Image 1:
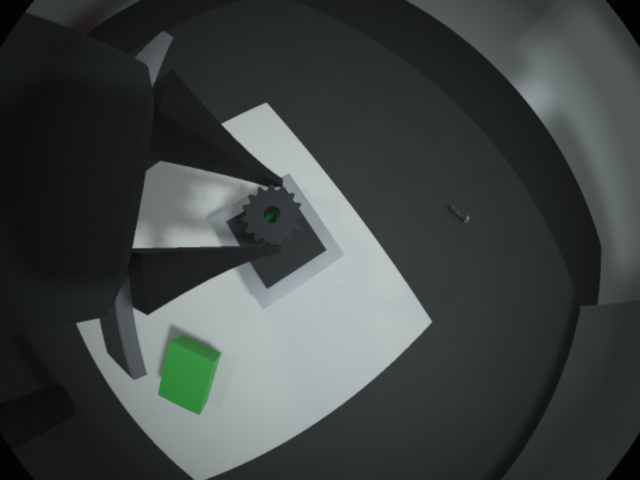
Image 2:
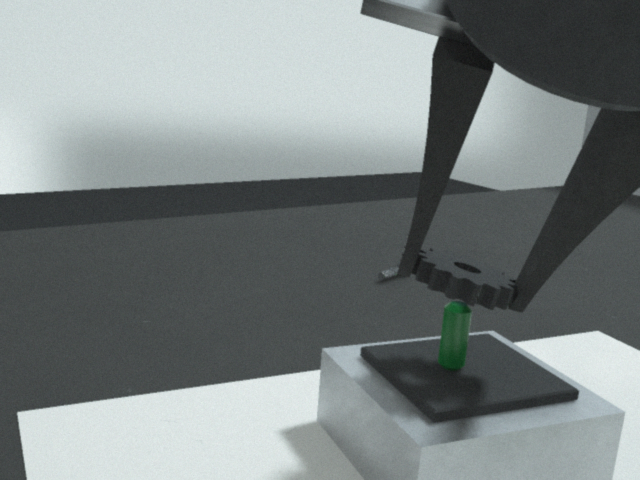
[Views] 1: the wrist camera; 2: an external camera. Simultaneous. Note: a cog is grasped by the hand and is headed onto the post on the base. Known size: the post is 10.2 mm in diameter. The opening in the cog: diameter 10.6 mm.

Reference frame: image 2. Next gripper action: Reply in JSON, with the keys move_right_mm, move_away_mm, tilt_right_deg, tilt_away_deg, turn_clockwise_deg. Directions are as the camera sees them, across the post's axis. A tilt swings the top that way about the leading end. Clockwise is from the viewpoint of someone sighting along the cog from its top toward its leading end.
{"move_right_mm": 0.1, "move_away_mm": 0.0, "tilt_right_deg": -12, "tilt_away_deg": -2, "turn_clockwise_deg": 0}
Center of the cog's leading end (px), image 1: [272, 215]
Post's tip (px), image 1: [272, 218]
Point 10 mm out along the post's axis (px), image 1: [271, 214]
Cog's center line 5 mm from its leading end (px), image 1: [272, 215]
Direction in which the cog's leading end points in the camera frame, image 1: [-0.21, 0.00, 0.98]
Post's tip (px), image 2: [458, 303]
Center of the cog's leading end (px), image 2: [460, 287]
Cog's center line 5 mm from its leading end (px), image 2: [464, 275]
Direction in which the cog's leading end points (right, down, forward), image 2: [-0.27, 0.93, 0.26]
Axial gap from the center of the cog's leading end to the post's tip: 6.3 mm
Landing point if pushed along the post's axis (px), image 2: [458, 303]
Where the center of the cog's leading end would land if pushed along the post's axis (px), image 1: [272, 218]
